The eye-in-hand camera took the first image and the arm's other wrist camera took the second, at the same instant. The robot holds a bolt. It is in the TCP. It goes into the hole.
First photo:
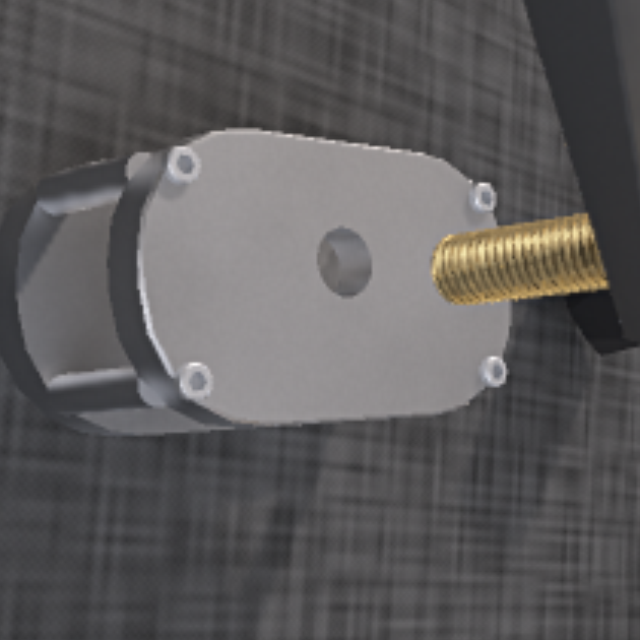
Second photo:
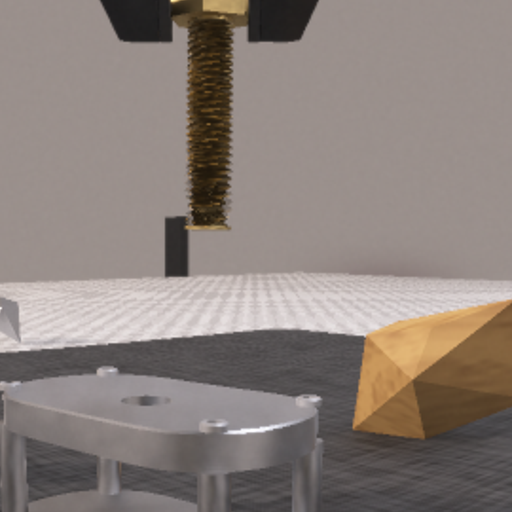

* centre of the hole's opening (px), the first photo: (345, 262)
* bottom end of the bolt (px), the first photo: (455, 270)
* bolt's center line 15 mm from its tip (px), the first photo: (559, 256)
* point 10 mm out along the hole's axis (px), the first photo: (400, 253)
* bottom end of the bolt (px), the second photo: (208, 230)
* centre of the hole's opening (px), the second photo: (146, 400)
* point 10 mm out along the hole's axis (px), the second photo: (146, 342)
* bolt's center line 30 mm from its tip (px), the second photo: (210, 49)
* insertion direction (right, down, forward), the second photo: [0.00, 1.00, 0.03]
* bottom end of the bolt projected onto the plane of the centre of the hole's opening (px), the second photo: (207, 404)
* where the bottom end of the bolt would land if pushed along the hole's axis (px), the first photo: (282, 295)
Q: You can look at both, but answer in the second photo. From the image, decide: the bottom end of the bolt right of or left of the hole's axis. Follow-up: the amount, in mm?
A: right, 10.3 mm
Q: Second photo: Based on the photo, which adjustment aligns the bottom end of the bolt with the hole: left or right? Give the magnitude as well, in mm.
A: left, 10.3 mm
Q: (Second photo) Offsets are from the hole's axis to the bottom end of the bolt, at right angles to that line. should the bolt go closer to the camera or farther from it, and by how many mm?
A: farther from the camera, 3.4 mm
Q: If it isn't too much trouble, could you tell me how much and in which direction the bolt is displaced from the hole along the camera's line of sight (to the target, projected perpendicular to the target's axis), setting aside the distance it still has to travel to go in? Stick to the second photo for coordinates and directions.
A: 3.4 mm toward the camera
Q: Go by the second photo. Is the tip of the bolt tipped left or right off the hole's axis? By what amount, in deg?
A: 0°
